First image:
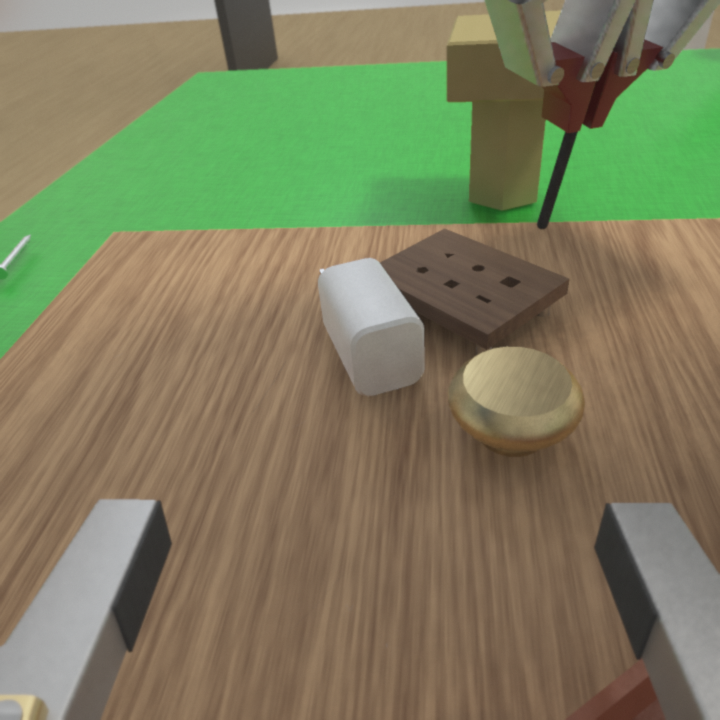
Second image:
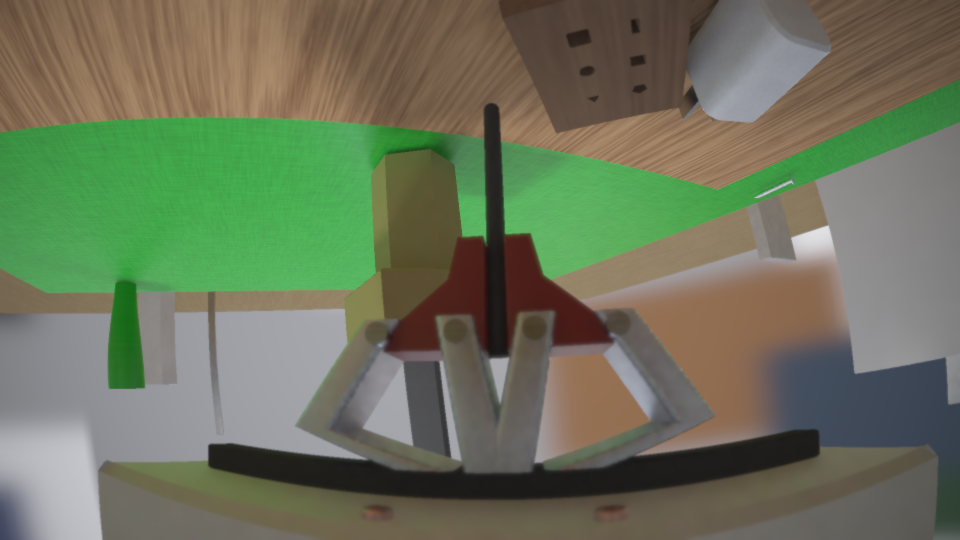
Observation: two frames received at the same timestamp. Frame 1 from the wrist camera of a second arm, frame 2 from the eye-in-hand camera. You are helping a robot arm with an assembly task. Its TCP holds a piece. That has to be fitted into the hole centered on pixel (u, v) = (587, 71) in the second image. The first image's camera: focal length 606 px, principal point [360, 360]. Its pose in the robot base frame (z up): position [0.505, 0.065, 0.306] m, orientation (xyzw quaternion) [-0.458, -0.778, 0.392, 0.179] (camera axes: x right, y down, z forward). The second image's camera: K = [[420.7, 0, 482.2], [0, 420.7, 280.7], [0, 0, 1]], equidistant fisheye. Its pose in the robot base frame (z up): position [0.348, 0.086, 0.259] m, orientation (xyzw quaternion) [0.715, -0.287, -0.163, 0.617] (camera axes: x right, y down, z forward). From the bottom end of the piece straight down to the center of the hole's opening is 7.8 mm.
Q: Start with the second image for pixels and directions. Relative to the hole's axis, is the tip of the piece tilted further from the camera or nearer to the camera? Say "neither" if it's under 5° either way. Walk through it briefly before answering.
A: If it were straight, the piece would be seen about 56° from end-on
It's seen about 48° from end-on
Its back end leans 56 - 48 = 8° nearer to the camera, so its tip points further from the camera
Answer: further
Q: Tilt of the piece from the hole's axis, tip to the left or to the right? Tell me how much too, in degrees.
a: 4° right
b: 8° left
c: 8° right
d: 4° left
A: a
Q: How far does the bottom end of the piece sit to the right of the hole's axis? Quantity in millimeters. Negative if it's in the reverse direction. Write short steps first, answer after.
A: Tip at [491, 104], hole at [587, 71]
Gap along the axis ≈ 7.8 mm
Pushed straight in, it lands at [487, 81]
Its miss has a component of 100.0 px to the left
Scale that way ≈ 3.75 px/mm
Offset = 100.0 / 3.75 = 26.7 mm
Answer: -26.7
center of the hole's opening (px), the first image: [478, 268]
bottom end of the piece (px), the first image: [541, 228]
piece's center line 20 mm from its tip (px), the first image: [556, 178]
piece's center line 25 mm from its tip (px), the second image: [494, 186]
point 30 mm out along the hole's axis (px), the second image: [614, 169]
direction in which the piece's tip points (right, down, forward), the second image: [-0.02, -0.95, 0.32]
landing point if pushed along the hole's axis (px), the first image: [538, 247]
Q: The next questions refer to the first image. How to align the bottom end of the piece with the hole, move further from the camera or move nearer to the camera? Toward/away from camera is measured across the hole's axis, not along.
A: nearer
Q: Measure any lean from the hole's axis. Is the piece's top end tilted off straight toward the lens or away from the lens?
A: Toward the lens, 3 degrees.
